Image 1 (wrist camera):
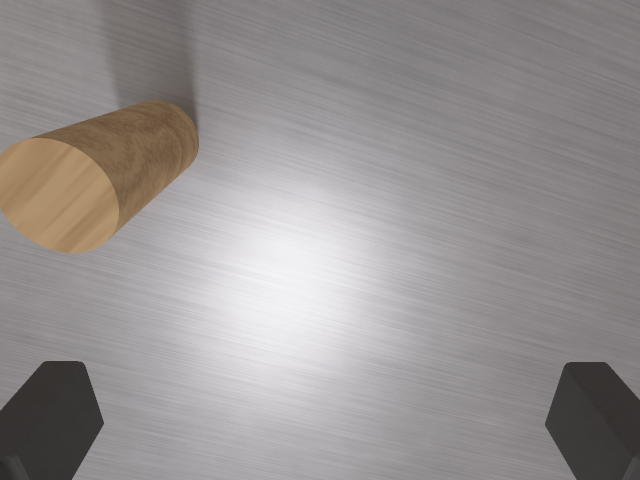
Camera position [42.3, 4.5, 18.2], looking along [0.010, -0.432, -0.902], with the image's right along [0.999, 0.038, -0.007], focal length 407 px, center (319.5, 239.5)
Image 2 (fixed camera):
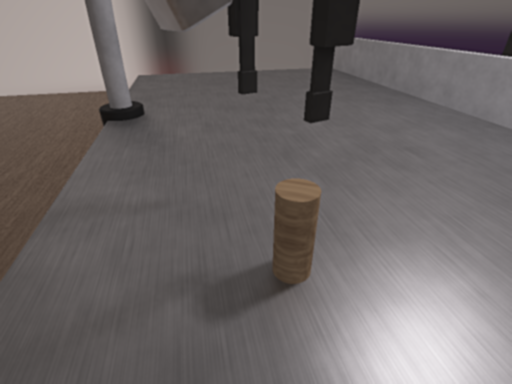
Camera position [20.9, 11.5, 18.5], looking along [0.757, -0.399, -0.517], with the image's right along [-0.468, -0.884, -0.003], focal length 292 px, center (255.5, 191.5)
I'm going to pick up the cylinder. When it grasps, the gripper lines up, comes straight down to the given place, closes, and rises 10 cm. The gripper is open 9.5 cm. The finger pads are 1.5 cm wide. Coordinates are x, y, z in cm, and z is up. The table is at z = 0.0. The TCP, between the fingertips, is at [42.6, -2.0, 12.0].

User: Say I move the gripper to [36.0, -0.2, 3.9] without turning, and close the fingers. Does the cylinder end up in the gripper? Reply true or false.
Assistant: true

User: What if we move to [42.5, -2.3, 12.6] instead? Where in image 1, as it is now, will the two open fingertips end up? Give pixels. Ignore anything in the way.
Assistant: [78, 428] and [562, 429]

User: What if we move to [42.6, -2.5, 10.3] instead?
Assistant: [133, 356] and [513, 357]

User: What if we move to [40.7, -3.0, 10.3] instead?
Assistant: [63, 368] and [436, 368]

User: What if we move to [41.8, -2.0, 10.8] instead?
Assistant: [84, 355] and [492, 356]

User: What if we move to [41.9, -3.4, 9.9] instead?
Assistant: [118, 371] and [474, 371]

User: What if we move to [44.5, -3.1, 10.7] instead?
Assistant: [207, 389] and [592, 390]

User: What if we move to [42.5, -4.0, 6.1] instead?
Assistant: [187, 307] and [453, 307]

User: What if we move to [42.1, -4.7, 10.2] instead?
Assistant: [130, 415] and [474, 415]
